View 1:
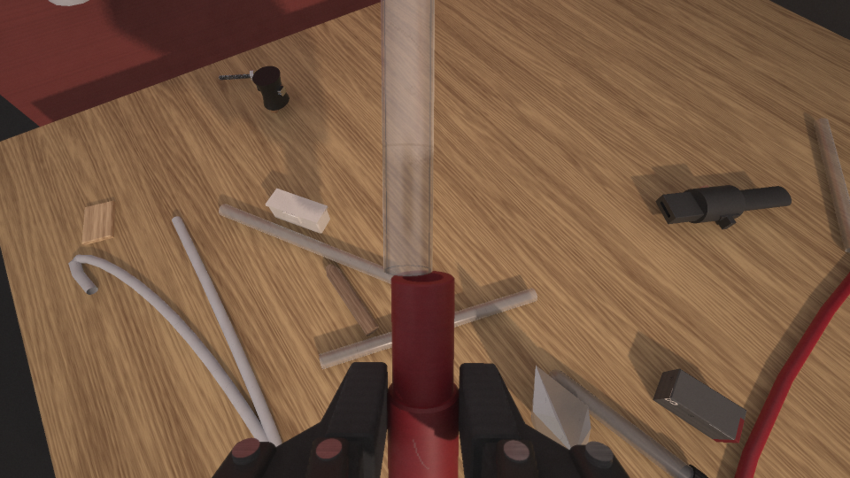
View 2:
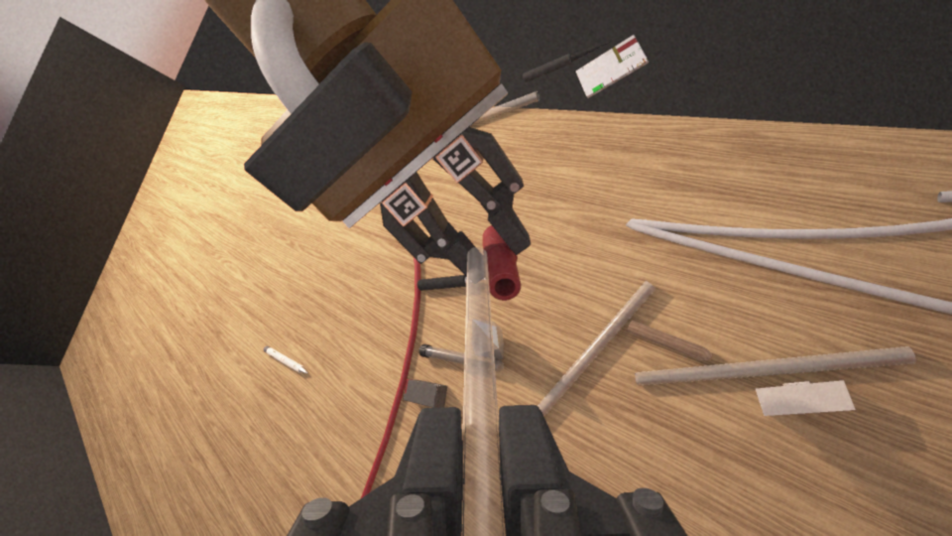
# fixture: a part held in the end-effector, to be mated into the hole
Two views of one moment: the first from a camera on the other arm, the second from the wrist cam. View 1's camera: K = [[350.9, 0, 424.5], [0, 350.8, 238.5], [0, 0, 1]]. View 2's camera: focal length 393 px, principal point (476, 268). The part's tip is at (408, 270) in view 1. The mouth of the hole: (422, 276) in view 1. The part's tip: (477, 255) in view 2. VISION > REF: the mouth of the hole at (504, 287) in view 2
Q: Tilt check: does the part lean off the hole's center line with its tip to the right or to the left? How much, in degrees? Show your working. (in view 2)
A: Tip at (477, 255)
50 mm back along its center line: (478, 320)
If it were straight, that would be at (479, 320)
The difference has a component of 1.1 px to the left
At about 2.86 px/mm, that's 1.1 / 2.86 = 0.4 mm
Its tail end leans asin(0.4 / 50) = 0° that way
=> 0 degrees
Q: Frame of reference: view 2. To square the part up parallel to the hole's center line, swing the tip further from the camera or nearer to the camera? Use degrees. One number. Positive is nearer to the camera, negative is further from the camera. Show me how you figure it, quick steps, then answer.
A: If it were straight, the part would be seen about 27° from end-on
It's seen about 27° from end-on
Its tail end leans 27 - 27 = 0°
=> 0
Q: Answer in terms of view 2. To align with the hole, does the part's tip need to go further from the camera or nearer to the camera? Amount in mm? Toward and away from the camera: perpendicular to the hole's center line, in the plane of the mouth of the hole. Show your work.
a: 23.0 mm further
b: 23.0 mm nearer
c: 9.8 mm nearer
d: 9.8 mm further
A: View 2: tip at (477, 255), hole at (504, 287)
View 1: tip at (408, 270), hole at (422, 276)
Let g be the gap along the axis, d the offset away from view 2's camera, and s the offset to the right in view 2
s ≈ -11.7 mm
In view 2 it looks -16.1 mm out along the axis: 0.53 g + 0.85 d + 0.05 s = -16.1
In view 1 it looks 1.2 mm out along the axis: 0.97 g + 0.2 d + 0.13 s = 1.2
Solving: g = 7.5 mm, d = -23.0 mm
=> a
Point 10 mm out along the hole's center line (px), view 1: (422, 238)
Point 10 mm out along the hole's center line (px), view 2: (506, 298)
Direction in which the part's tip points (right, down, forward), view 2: [-0.01, -0.48, 0.88]
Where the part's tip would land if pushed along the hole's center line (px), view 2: (477, 248)
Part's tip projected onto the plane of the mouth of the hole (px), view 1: (408, 309)
